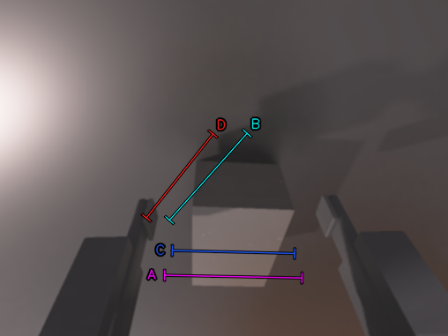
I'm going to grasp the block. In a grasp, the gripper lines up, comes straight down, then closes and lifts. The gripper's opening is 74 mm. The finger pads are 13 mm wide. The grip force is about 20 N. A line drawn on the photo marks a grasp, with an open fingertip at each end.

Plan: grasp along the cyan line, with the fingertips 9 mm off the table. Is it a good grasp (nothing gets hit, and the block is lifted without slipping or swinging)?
No.
